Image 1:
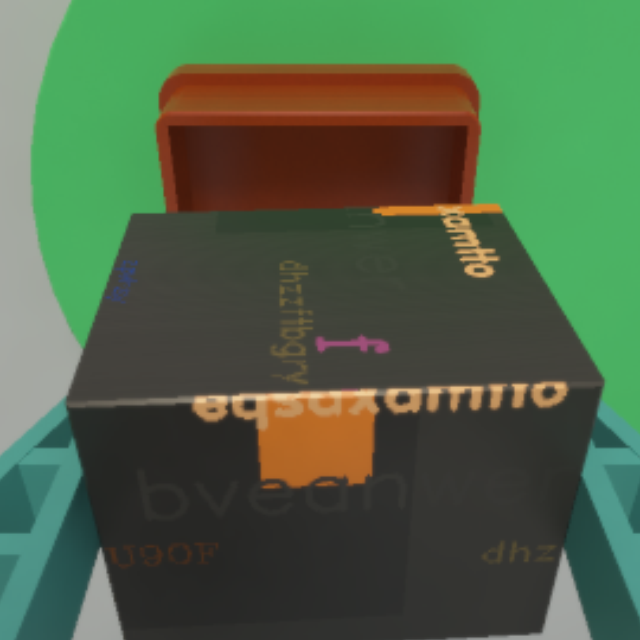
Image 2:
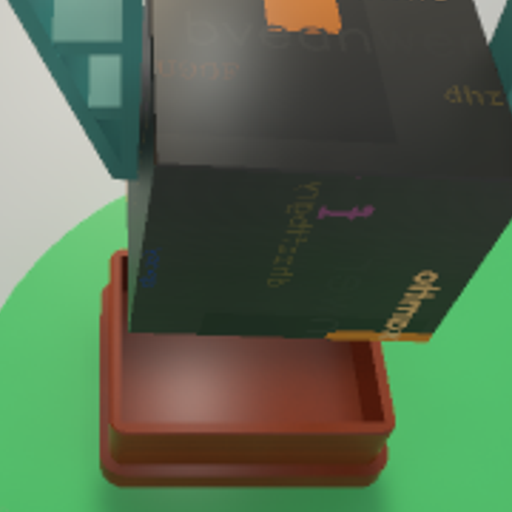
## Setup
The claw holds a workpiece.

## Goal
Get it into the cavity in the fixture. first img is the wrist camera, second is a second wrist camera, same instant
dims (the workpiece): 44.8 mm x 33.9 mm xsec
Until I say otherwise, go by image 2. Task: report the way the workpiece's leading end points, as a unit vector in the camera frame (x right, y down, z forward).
[-0.07, 0.59, 0.80]

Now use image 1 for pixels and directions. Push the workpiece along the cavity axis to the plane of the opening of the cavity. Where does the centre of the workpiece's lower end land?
[320, 232]

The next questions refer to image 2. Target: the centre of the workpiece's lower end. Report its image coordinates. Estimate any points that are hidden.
[267, 245]

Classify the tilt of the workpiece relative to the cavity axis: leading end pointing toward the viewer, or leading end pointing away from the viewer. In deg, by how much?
Toward, 1°

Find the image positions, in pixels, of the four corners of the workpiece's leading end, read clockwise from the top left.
[126, 157], [387, 169], [426, 343], [128, 333]

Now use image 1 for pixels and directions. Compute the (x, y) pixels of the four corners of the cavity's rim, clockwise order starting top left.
[167, 125], [468, 125], [448, 321], [191, 321]

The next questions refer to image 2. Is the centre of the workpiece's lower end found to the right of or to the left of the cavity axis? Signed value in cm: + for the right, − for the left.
0.0

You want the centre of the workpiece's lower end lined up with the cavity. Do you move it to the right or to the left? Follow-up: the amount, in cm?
0.0 cm

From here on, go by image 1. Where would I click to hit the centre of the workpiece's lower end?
[318, 325]

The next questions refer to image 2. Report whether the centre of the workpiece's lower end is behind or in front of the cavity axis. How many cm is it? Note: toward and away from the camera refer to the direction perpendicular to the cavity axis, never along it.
0.0 cm

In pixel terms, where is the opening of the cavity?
[245, 334]

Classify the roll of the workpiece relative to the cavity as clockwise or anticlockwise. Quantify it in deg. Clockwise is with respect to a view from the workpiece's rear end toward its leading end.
0°

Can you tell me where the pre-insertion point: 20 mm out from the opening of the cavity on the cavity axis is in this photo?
[258, 275]

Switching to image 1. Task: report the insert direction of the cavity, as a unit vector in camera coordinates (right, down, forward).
[0.00, -0.58, 0.81]

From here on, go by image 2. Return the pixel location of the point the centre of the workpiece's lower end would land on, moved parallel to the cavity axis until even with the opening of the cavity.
[246, 335]

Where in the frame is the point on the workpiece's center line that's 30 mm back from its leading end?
[312, 115]

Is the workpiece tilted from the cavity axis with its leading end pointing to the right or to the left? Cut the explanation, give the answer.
Left

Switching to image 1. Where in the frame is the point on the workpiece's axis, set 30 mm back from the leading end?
[333, 476]

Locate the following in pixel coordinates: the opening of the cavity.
[319, 231]

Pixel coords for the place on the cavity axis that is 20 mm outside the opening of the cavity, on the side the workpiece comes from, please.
[317, 290]

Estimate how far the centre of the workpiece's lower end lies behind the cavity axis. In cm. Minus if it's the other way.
0.0

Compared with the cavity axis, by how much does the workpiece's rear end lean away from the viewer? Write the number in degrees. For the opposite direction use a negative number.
0

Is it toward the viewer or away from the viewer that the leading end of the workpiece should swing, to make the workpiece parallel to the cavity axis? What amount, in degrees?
0°
